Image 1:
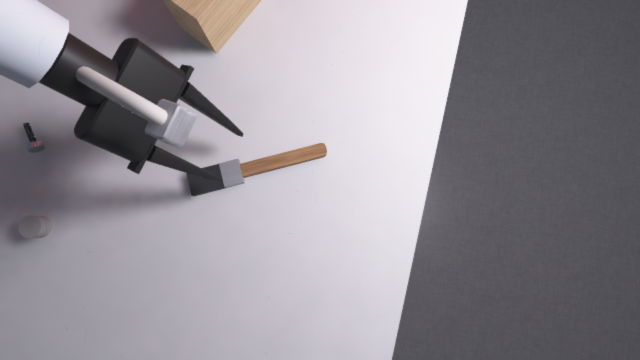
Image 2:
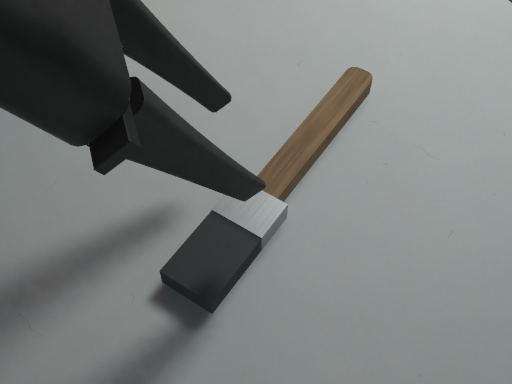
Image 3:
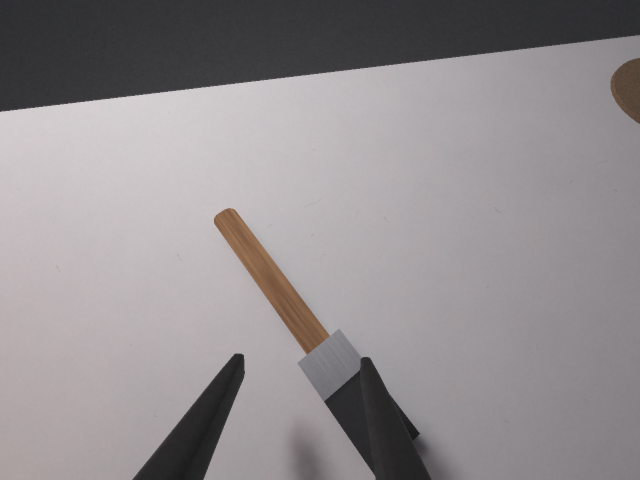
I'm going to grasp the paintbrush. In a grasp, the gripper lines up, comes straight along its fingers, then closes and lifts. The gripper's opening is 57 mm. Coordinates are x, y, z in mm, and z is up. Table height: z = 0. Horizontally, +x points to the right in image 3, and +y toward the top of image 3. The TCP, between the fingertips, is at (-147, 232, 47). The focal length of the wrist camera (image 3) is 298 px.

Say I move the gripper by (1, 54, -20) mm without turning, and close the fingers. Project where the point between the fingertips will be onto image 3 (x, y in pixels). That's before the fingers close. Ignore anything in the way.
(307, 272)

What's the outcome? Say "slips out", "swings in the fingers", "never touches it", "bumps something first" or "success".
never touches it
